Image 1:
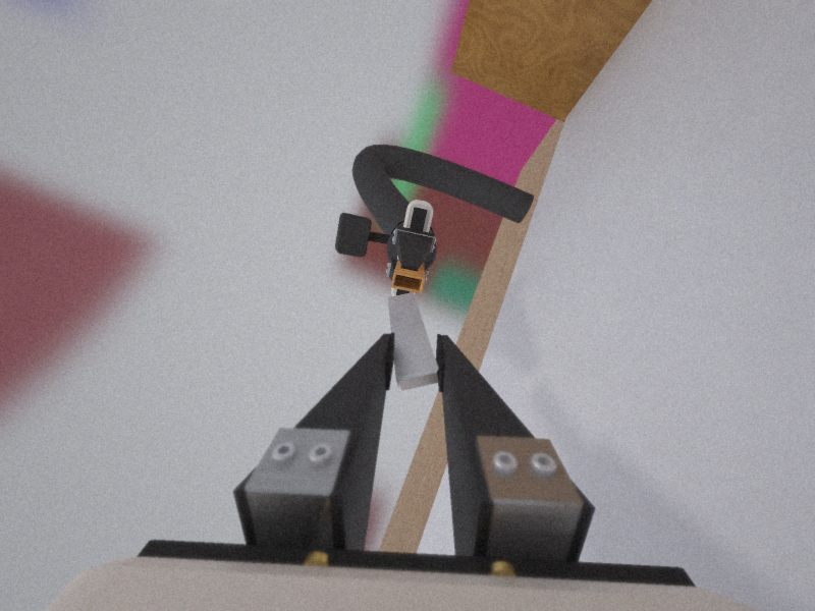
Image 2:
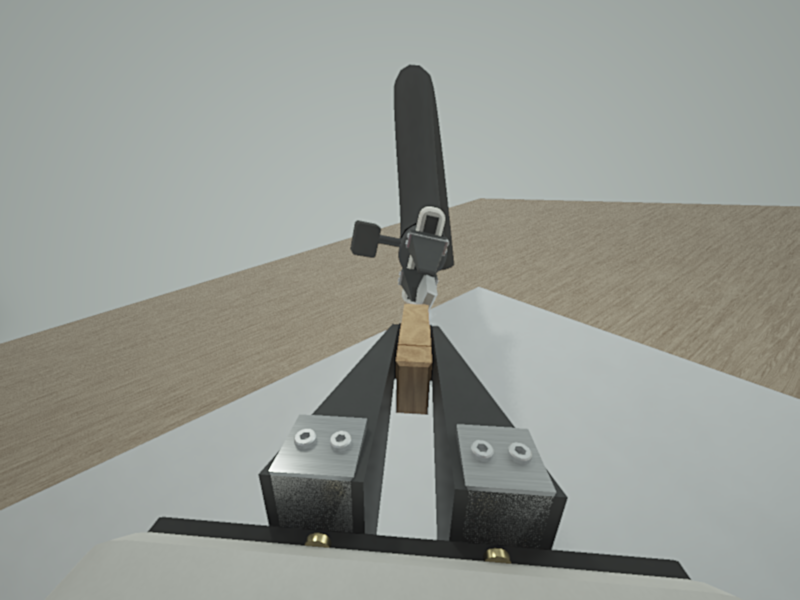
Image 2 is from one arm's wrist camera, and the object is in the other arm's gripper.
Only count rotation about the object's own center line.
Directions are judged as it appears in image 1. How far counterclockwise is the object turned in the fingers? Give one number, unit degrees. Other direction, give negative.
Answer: 12
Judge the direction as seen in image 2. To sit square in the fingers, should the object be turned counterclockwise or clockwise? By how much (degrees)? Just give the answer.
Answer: Counterclockwise, 12°
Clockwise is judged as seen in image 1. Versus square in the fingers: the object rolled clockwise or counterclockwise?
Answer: Counterclockwise
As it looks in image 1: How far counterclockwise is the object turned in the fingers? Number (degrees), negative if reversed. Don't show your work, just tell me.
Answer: 12
